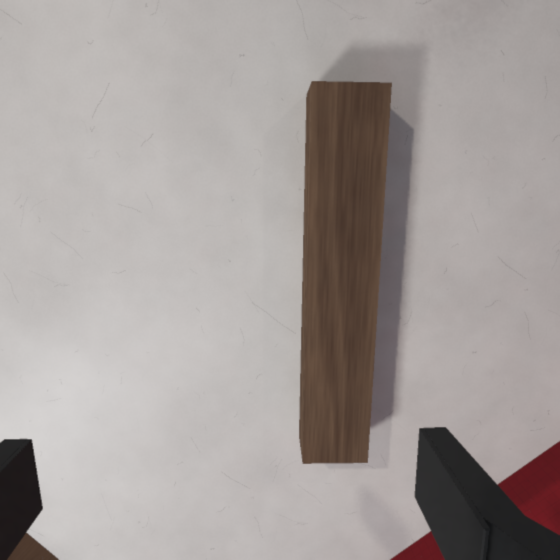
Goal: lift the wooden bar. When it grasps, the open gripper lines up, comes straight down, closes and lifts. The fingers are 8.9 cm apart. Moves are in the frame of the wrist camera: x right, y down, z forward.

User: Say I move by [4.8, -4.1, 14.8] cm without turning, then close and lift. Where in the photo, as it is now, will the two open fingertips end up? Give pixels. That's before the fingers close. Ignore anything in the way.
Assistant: [265, 287] and [412, 285]

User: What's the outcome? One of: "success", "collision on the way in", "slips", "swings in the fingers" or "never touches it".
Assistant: success

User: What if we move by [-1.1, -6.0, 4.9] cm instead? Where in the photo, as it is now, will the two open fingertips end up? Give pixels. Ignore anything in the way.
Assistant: [90, 237] and [341, 233]

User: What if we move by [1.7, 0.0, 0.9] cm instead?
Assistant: [128, 456] and [470, 446]

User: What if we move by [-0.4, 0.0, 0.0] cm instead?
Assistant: [22, 474] and [401, 462]

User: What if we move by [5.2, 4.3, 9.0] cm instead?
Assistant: [270, 473] and [463, 467]

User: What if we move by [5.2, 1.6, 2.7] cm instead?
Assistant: [264, 485] and [555, 476]
